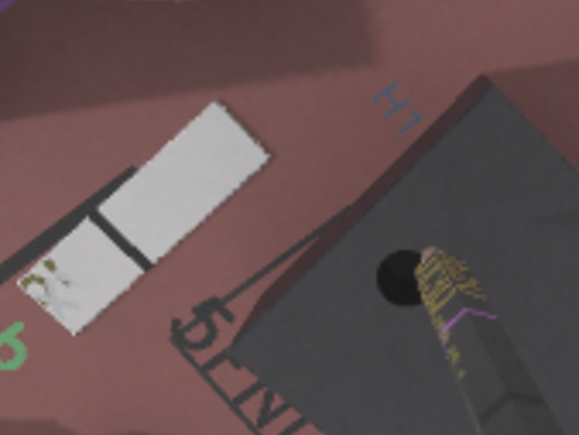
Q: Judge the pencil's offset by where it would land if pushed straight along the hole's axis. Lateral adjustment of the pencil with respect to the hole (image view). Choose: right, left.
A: Left
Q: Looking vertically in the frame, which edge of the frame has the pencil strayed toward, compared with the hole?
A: The top edge
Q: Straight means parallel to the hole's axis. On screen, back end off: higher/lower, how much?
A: Lower, 5°
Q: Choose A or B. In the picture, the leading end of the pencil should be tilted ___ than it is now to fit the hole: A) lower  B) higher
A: A
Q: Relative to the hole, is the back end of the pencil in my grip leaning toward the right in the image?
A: Yes
